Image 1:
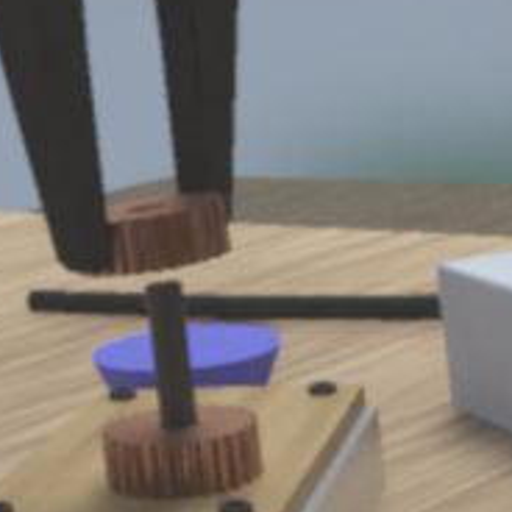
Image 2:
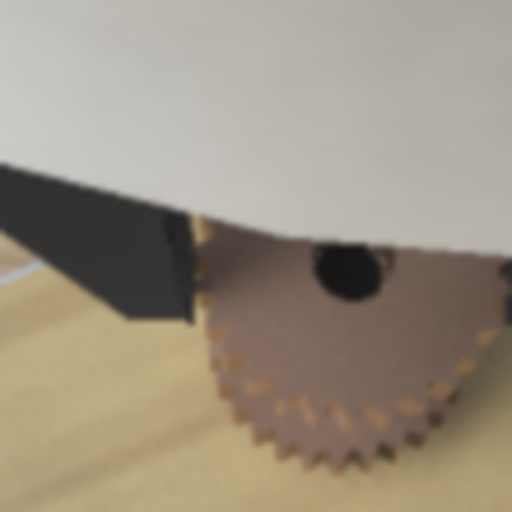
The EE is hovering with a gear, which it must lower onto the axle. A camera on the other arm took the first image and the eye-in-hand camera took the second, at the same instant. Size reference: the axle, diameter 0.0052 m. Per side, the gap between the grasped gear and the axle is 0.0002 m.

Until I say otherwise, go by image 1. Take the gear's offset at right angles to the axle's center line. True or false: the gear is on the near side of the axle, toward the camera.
False

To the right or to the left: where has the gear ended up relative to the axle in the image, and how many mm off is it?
To the left, 0.8 mm

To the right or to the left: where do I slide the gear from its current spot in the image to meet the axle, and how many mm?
To the right, 0.8 mm
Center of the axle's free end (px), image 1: (163, 284)
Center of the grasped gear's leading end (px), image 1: (154, 260)
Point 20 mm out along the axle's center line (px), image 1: (146, 140)
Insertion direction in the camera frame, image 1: [0.12, 0.99, 0.04]
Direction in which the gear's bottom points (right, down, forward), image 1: [0.16, 0.99, 0.01]
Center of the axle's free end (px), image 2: (347, 274)
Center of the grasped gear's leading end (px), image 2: (348, 279)
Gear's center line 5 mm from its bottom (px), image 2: (352, 267)
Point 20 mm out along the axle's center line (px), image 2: (356, 203)
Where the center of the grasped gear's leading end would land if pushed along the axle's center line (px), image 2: (347, 289)
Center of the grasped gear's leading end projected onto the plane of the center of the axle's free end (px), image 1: (156, 283)
